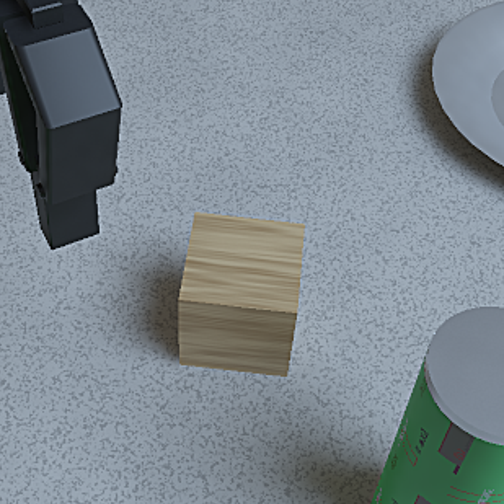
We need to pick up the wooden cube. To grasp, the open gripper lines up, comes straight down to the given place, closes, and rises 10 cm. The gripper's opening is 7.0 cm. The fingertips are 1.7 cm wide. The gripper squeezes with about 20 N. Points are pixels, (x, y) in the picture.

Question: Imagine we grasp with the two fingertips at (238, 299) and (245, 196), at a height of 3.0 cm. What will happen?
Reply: A finger hits the wooden cube on the way in.
